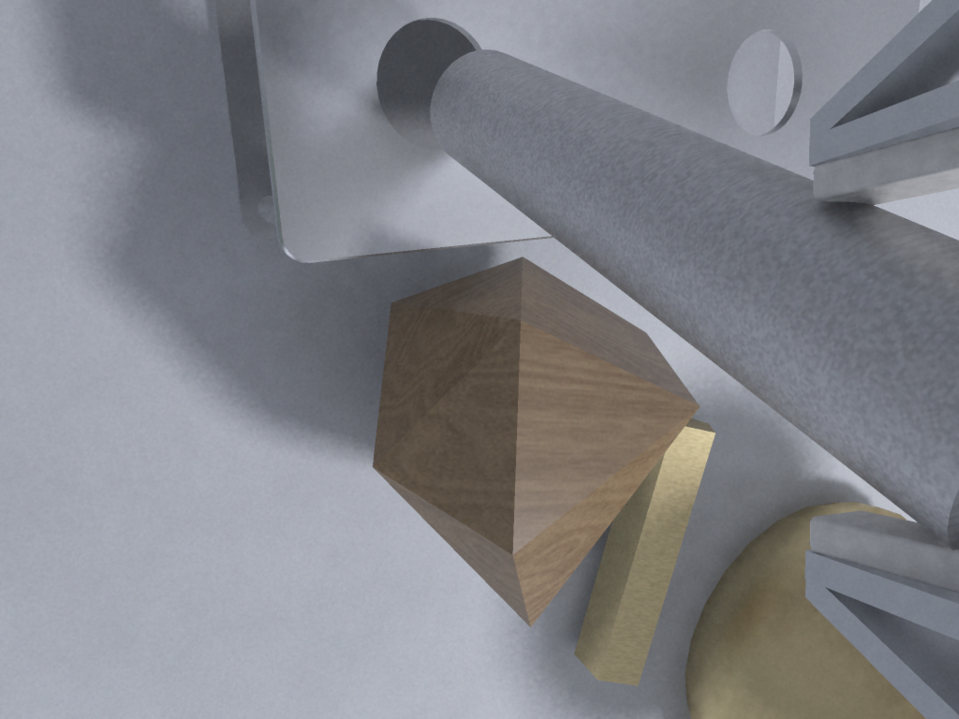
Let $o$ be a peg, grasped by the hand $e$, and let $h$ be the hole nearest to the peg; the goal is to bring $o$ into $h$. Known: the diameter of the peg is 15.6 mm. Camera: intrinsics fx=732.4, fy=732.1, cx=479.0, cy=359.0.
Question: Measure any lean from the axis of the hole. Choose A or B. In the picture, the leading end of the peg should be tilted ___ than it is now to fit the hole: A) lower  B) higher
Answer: A
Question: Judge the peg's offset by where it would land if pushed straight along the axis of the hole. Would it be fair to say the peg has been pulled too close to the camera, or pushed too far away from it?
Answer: pushed
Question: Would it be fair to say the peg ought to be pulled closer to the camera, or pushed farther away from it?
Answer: pulled
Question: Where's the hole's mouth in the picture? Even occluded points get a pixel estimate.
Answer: (436, 85)
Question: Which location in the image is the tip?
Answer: (482, 109)
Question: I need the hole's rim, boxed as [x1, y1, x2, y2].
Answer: [376, 18, 491, 149]
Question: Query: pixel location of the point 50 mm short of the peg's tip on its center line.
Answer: (710, 243)
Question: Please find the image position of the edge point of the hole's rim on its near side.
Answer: (378, 94)
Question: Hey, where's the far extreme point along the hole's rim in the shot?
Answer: (491, 76)
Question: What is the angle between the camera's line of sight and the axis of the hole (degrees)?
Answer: 23°
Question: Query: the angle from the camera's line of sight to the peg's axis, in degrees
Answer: 27°
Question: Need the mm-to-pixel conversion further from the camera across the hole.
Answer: 6.1
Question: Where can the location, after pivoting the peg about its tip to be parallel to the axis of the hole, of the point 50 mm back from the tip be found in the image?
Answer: (753, 77)
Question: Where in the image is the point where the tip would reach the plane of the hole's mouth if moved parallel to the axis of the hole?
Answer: (448, 113)
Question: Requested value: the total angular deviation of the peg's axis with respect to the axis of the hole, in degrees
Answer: 16°
